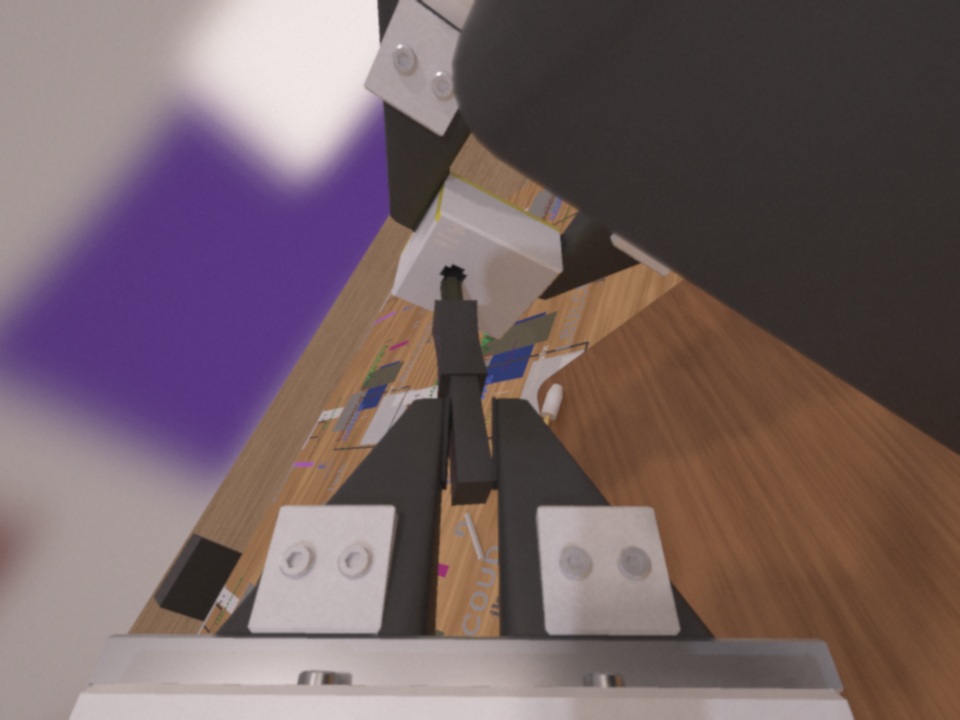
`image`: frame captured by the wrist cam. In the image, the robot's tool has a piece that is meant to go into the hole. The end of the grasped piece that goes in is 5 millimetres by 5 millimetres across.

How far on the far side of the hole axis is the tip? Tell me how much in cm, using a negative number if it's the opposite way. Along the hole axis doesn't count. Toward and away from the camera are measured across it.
0.1
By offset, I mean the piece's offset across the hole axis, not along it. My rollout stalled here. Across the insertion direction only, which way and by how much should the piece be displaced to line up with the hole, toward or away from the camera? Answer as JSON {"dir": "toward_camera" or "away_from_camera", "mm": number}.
{"dir": "toward_camera", "mm": 1}
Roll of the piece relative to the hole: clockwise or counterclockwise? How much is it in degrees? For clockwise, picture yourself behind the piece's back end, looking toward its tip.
21° counterclockwise
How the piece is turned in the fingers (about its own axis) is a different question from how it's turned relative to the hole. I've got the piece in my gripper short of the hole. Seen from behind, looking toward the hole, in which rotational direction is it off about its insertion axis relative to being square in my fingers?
Clockwise
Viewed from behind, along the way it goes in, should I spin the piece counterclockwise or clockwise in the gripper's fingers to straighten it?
counterclockwise
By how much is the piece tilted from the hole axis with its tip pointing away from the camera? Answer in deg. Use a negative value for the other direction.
-4
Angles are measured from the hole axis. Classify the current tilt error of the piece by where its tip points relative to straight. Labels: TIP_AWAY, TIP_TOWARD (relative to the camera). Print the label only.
TIP_TOWARD
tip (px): [450, 283]
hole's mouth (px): [453, 274]
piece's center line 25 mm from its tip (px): [459, 369]
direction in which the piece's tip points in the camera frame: [-0.11, -0.82, 0.56]
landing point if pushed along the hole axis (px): [451, 278]
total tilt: 11°
